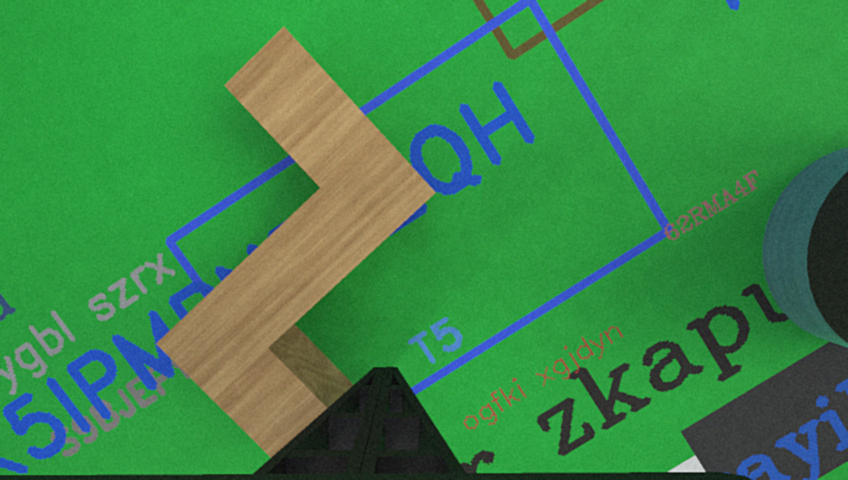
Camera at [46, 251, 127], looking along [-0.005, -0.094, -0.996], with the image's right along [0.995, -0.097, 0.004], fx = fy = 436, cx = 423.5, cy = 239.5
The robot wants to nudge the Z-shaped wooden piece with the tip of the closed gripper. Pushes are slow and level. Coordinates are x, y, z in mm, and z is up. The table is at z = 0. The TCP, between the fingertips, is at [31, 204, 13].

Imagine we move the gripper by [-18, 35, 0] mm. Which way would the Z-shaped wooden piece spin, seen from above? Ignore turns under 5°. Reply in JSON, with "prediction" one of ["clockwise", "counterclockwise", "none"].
{"prediction": "none"}

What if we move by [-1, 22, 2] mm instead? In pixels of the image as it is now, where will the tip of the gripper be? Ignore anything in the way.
[373, 300]
